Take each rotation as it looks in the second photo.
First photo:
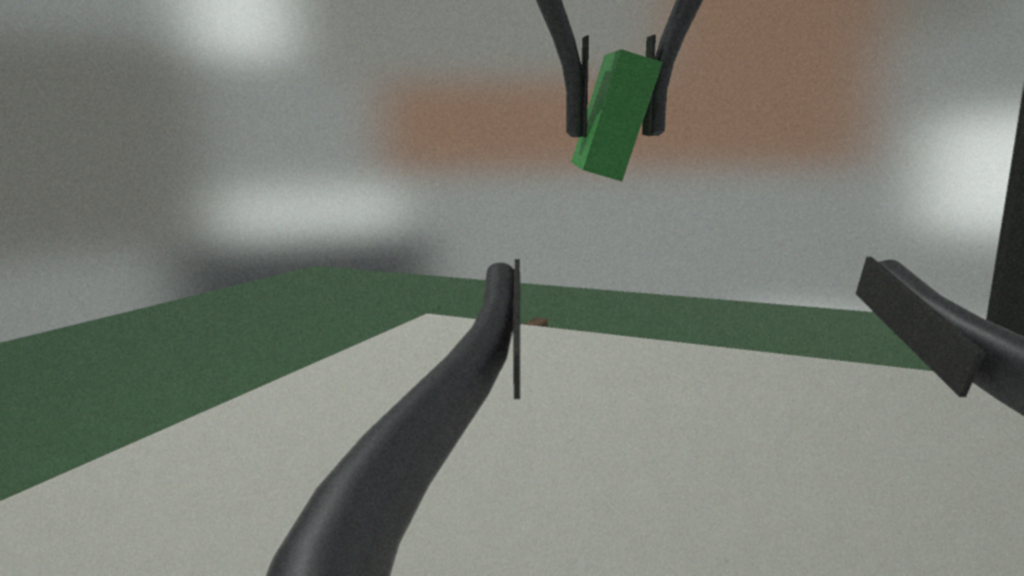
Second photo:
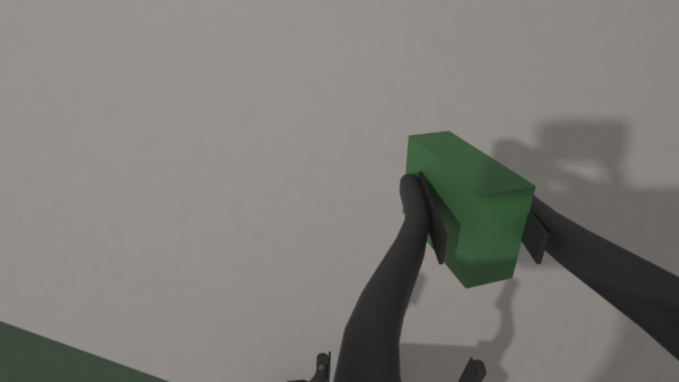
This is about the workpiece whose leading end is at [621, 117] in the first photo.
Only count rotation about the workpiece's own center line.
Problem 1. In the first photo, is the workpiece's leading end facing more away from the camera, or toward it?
Toward

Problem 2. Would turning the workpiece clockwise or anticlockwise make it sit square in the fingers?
Clockwise
